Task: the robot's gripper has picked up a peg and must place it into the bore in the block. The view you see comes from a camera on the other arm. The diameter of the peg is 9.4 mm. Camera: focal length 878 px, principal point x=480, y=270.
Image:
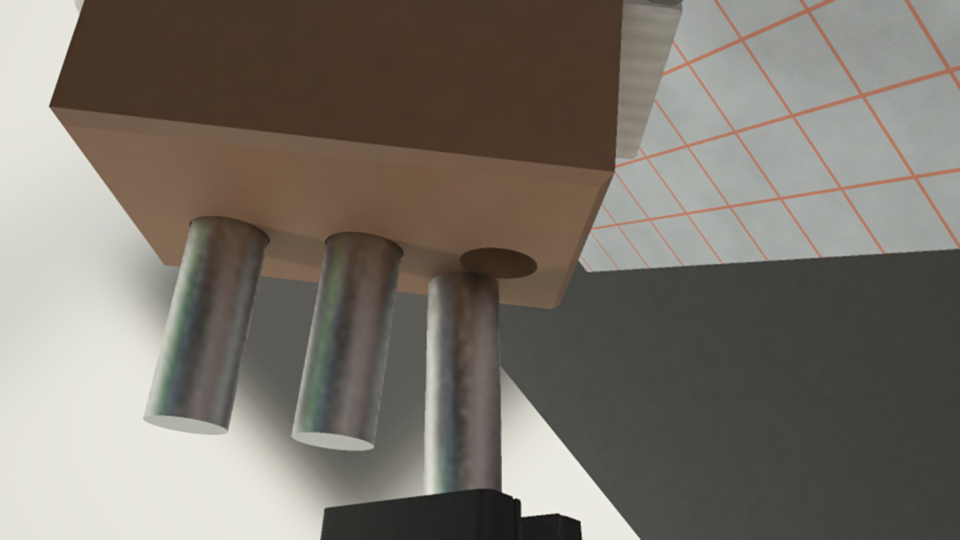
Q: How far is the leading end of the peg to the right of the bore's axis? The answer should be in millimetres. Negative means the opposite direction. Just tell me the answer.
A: -4.1
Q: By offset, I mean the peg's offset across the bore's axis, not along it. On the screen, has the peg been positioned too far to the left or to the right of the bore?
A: It has been positioned too far to the left.
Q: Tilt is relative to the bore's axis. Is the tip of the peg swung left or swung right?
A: It's swung left.
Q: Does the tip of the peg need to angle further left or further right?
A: Further right
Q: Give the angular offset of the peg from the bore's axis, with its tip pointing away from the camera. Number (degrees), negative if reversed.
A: 4
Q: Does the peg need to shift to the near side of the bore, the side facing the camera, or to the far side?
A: near
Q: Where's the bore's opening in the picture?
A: x=498, y=263
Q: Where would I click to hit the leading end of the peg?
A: x=463, y=286
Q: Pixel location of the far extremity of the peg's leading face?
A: x=463, y=300
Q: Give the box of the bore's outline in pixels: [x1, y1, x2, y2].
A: [459, 247, 537, 278]
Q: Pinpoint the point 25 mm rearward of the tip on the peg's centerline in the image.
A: x=462, y=475
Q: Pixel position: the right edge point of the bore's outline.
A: x=537, y=268
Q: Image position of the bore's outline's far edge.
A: x=496, y=278
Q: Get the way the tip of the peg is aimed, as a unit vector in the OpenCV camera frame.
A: [0.00, -0.90, 0.43]
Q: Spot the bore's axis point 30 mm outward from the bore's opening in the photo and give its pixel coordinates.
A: x=474, y=509
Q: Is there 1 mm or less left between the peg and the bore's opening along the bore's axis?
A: yes
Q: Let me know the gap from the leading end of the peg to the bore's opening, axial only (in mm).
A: 0.7 mm
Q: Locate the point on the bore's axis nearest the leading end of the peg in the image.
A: x=497, y=269
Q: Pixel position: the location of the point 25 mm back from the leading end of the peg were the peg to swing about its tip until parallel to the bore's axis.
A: x=442, y=477
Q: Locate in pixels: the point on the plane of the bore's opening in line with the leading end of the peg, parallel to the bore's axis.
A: x=464, y=281
